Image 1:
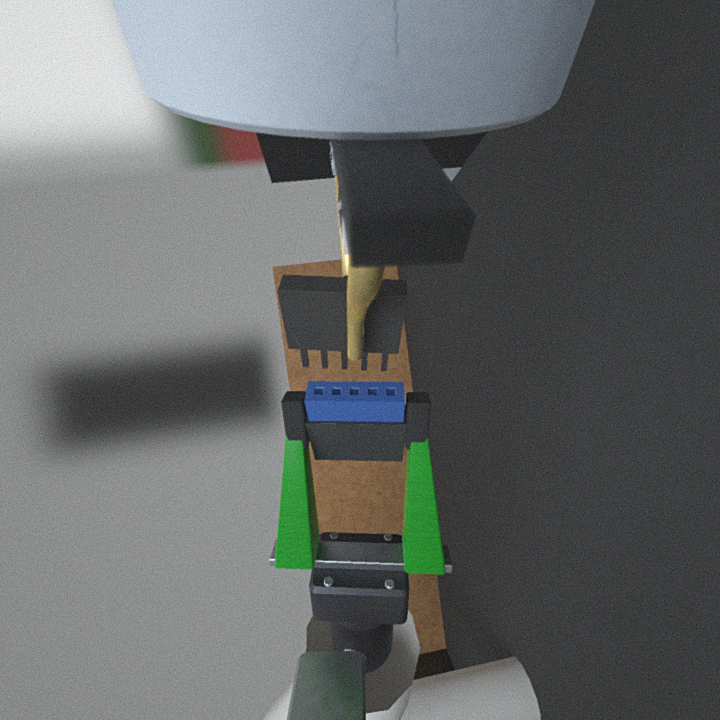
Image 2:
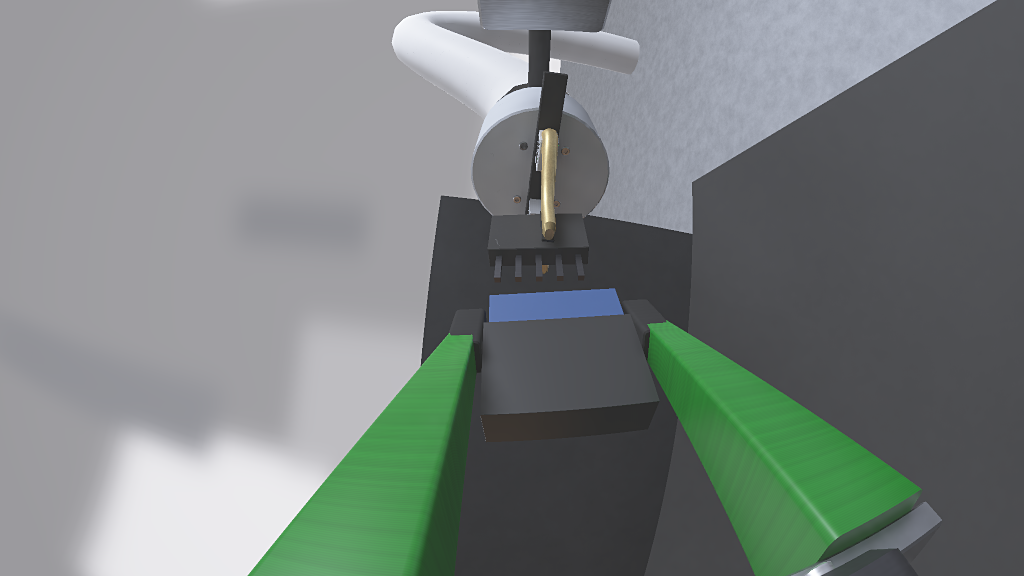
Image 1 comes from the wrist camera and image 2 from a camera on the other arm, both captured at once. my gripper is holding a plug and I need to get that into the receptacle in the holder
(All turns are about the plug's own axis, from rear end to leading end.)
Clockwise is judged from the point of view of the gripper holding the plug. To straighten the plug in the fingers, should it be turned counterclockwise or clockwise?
counterclockwise
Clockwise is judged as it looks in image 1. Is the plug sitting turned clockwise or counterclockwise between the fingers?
clockwise
